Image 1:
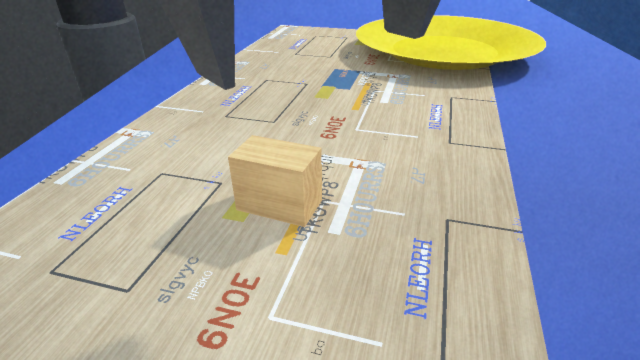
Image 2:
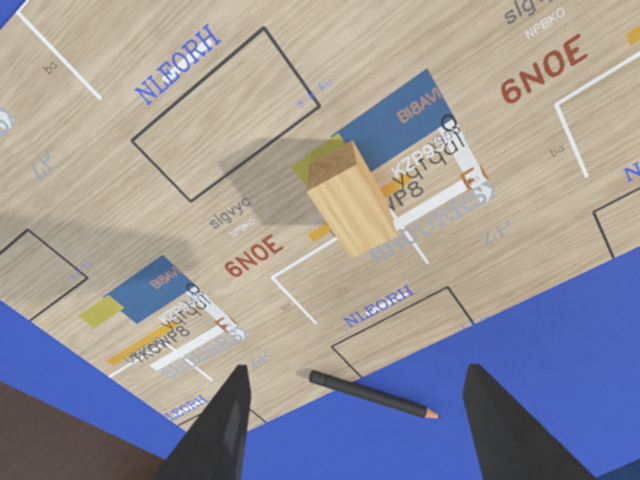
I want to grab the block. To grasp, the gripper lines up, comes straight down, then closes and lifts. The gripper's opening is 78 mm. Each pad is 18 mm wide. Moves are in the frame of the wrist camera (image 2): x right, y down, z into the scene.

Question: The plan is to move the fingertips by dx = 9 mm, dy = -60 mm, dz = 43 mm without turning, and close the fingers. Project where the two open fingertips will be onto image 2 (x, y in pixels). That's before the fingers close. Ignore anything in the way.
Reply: (283, 220) and (452, 218)

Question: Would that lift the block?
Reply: Yes

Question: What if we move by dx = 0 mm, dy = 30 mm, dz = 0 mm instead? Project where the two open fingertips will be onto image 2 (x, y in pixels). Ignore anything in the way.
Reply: (249, 461) and (465, 461)

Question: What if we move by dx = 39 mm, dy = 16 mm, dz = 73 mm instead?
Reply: (344, 363) and (490, 362)

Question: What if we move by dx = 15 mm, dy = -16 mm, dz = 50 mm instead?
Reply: (297, 311) and (459, 309)

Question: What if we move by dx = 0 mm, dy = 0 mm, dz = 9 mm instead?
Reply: (253, 371) and (457, 370)

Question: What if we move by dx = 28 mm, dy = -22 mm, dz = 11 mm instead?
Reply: (324, 314) and (526, 312)

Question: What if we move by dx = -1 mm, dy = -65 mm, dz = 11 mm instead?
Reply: (251, 204) and (452, 201)

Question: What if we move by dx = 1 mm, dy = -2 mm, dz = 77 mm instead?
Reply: (275, 329) and (417, 328)

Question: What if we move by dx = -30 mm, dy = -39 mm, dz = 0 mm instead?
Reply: (167, 271) and (382, 269)
